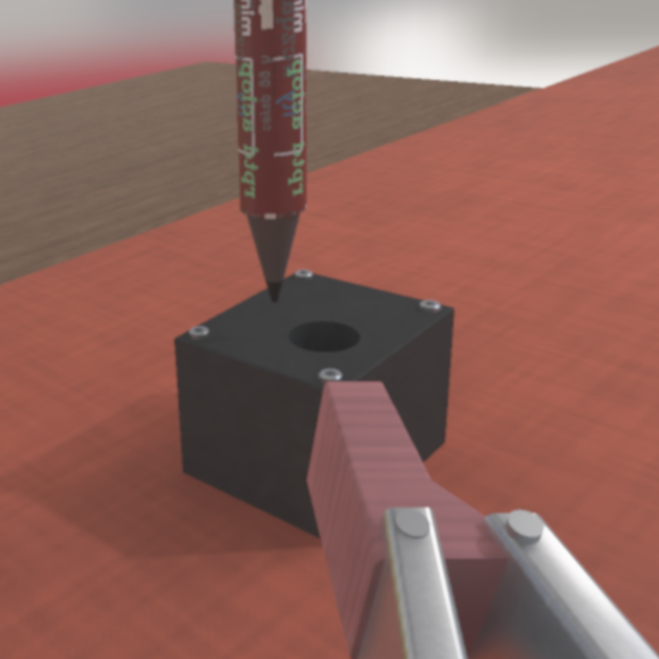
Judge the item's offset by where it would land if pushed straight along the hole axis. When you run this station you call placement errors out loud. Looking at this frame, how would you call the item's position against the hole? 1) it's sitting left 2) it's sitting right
1
